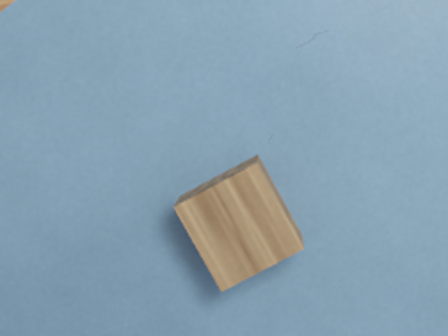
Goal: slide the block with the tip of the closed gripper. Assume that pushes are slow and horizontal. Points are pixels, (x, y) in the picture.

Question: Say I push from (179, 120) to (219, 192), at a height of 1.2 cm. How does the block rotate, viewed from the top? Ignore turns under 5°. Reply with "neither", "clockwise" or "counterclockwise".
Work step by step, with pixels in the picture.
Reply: In the picture, it goes mostly down.
The center of mass is at (240, 221).
The push's line passes through the center of mass.
Pushing down, through the center of mass, slides it with almost no turn.
Answer: neither
